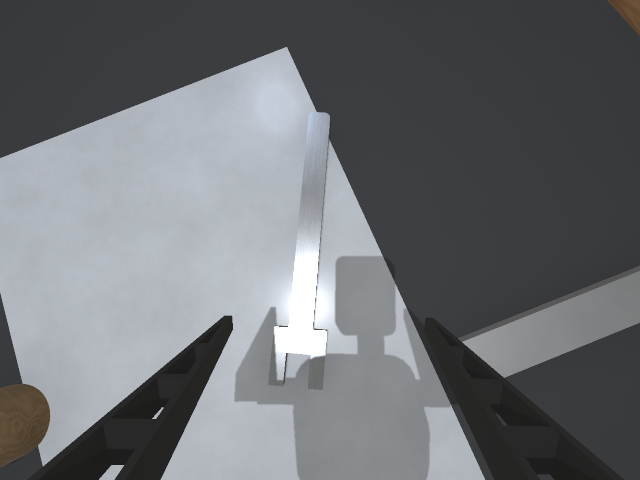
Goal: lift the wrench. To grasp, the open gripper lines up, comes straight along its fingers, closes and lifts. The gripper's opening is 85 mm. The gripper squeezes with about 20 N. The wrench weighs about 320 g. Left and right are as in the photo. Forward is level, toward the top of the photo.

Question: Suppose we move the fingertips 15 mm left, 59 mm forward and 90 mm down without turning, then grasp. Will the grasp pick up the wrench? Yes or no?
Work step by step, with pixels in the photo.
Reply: Open fingertips: [249, 231] and [365, 232]
Their height above the table: 13 mm
Way in: clear.
Between the pads: nothing. They close 1 mm short of it.
Answer: No
